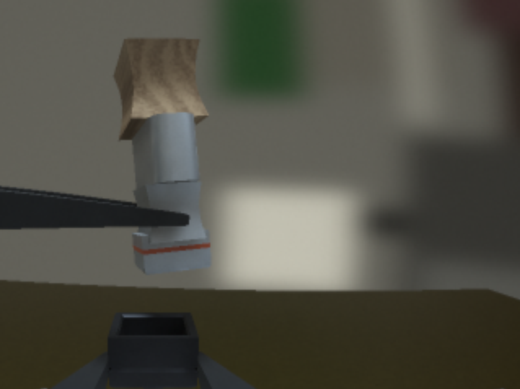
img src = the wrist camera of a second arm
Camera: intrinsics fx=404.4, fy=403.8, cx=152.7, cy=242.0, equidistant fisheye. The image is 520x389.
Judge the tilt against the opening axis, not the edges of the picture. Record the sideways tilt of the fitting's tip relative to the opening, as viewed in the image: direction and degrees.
Right, 5°
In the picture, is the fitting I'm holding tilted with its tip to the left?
No
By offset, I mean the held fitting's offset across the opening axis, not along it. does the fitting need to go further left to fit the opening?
yes
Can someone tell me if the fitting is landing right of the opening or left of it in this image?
It's landing right of it.
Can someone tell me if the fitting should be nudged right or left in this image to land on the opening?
It should be nudged left.
